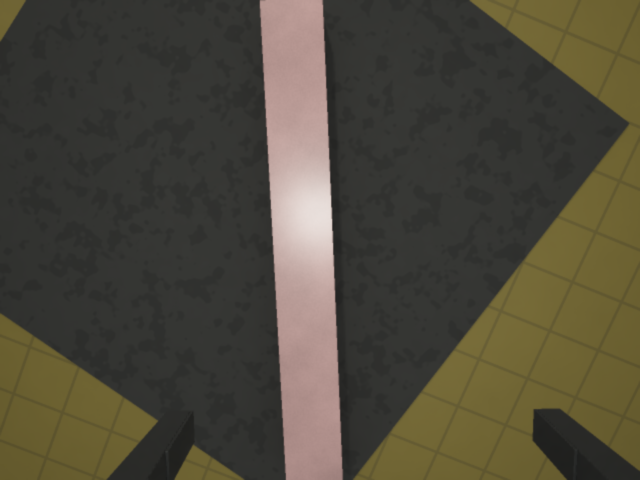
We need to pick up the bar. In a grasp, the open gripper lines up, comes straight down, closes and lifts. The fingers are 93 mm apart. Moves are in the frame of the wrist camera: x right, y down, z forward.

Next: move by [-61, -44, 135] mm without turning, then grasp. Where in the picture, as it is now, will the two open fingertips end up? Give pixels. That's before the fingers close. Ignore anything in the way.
[160, 251] and [316, 250]

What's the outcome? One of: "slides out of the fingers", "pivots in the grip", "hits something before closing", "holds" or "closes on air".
hits something before closing

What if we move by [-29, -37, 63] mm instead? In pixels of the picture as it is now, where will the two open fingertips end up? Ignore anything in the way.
[171, 273] and [389, 271]

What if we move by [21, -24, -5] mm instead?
[268, 343] and [623, 340]

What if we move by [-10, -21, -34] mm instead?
[93, 395] and [570, 392]
